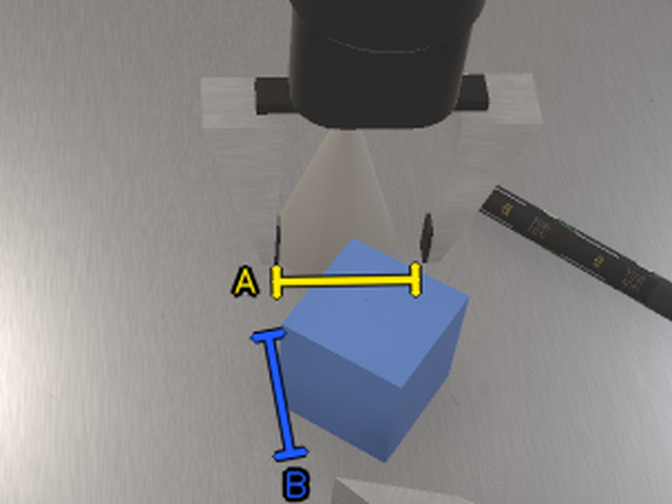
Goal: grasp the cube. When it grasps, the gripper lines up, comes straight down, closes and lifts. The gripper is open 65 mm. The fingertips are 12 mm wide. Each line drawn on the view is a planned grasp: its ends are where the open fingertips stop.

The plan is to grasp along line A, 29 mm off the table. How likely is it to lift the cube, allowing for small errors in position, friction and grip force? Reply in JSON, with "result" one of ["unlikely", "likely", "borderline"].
{"result": "unlikely"}
